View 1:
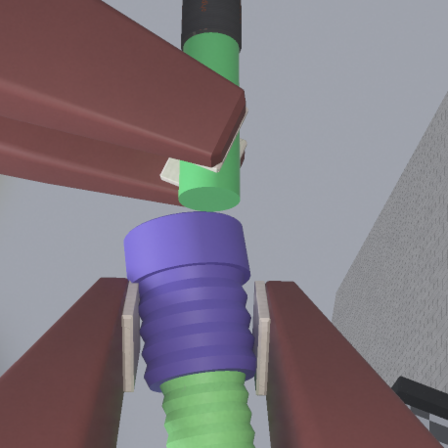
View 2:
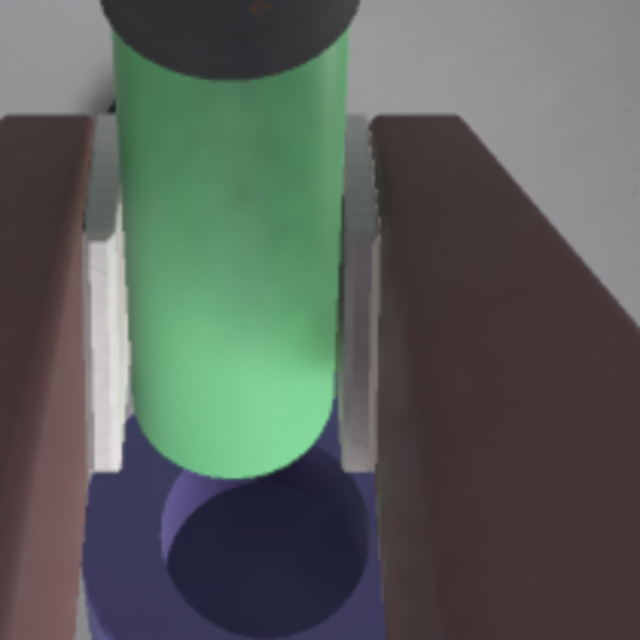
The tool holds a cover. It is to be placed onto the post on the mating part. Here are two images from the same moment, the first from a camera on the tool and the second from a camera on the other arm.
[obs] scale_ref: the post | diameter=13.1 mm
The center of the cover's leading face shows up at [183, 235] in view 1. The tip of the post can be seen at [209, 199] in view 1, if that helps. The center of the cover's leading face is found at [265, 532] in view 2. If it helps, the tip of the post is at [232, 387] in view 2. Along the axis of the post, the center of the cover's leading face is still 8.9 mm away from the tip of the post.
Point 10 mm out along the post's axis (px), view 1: [208, 244]
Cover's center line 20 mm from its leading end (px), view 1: [196, 331]
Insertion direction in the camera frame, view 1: [0.03, -0.89, 0.46]
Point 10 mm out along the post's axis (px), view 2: [232, 470]
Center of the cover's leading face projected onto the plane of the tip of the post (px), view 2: [266, 458]
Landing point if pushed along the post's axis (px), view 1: [184, 195]

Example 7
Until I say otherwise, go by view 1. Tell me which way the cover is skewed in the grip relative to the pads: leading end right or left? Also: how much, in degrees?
9° left

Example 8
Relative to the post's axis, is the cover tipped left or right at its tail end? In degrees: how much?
9° right

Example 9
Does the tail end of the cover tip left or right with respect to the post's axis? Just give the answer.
Right

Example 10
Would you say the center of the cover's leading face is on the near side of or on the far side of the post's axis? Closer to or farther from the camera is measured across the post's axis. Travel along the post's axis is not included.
Near side

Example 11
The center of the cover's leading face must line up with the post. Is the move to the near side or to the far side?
Far side

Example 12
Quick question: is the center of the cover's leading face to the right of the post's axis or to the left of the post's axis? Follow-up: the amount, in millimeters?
5.3 mm left

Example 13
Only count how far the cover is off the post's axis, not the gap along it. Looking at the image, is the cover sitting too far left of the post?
Yes

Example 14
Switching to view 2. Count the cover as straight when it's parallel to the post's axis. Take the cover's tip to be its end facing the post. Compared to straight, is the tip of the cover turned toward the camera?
Yes

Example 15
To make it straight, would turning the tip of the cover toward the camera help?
No
